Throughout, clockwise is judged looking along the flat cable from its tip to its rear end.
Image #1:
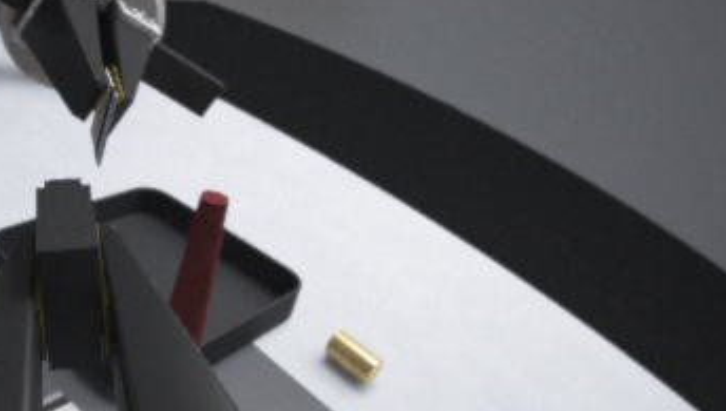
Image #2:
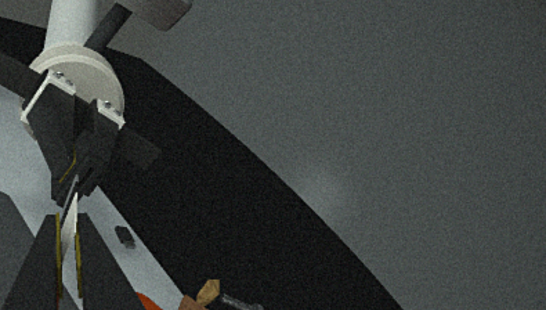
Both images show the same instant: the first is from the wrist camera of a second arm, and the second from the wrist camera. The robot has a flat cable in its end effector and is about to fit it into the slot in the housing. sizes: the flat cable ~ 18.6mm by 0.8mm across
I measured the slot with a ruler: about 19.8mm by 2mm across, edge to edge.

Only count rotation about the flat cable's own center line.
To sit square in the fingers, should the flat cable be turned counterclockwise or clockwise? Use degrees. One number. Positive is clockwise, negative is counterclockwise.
18.6
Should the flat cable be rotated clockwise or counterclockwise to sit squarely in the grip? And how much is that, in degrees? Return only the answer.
Clockwise, 18.6°
